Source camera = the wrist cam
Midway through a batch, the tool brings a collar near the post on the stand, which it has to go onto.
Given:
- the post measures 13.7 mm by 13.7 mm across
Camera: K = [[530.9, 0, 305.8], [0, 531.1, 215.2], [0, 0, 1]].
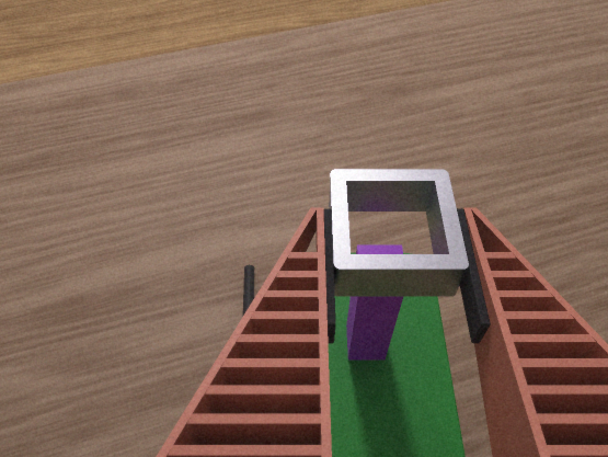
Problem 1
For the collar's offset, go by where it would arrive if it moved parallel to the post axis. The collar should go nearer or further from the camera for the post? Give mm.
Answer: Further, 2.6 mm.
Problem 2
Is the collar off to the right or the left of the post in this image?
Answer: The right
